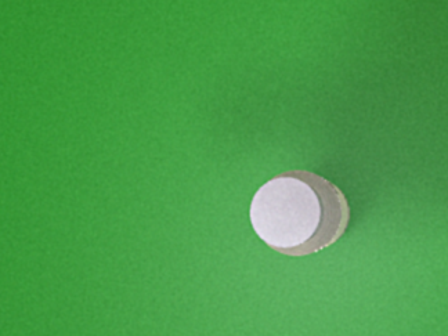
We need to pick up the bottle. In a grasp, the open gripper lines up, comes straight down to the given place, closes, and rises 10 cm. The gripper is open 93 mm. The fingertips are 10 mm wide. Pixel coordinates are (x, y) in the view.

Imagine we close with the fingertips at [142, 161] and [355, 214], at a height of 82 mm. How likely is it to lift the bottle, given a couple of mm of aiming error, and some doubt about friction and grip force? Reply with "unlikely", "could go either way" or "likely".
could go either way
